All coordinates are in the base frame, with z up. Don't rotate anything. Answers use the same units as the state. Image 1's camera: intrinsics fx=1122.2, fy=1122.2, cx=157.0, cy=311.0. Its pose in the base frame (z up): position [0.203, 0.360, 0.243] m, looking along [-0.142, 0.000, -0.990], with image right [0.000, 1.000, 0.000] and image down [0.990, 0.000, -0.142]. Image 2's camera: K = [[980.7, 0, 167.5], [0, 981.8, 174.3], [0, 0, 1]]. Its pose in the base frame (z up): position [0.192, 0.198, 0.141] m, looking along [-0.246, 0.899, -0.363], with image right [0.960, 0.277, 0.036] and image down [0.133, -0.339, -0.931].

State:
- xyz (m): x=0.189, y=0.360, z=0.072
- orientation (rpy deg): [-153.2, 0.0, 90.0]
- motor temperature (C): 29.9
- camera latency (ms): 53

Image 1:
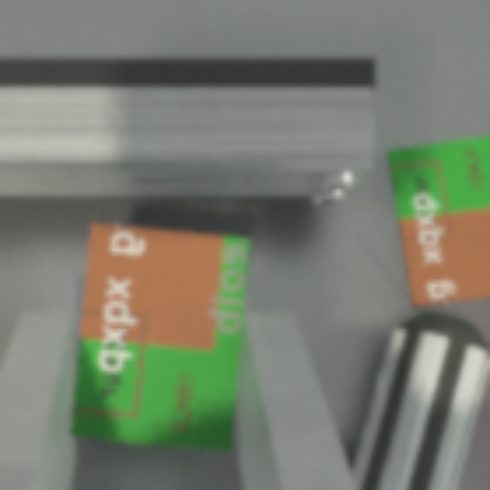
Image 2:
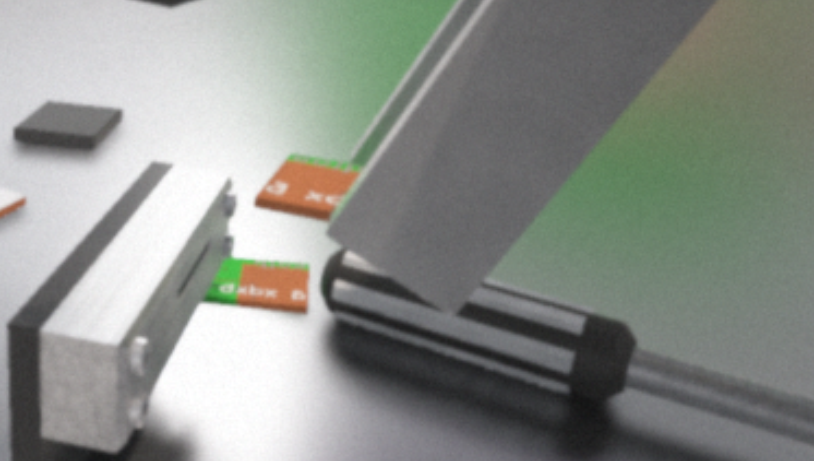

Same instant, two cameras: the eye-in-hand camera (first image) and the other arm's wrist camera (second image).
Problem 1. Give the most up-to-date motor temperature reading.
29.9 C
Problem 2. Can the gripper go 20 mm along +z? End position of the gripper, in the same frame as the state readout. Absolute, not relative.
x=0.189, y=0.360, z=0.092
